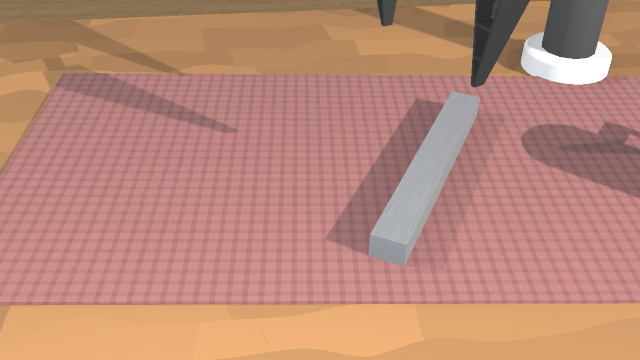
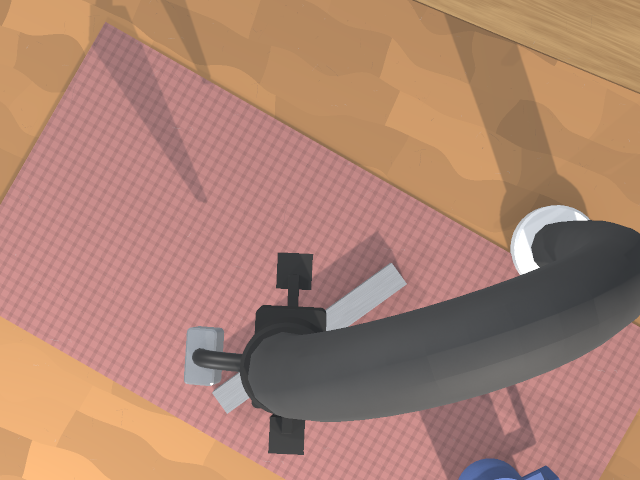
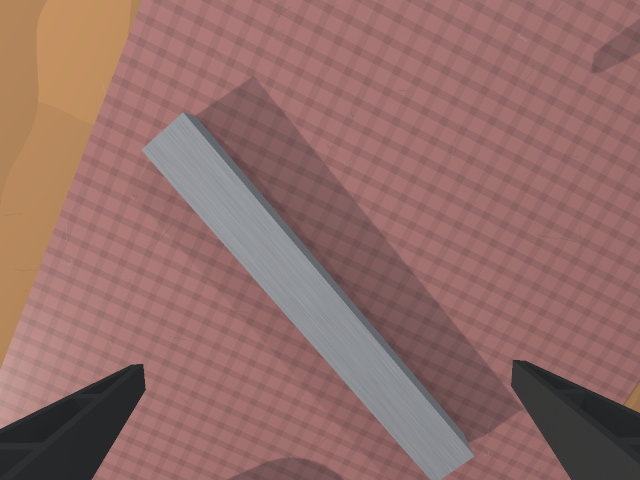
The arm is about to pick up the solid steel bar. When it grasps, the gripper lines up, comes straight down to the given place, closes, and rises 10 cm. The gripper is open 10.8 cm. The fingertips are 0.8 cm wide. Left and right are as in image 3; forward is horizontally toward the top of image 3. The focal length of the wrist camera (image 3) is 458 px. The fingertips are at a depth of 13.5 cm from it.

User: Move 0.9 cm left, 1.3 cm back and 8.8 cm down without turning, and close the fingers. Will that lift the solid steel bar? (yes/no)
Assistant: no
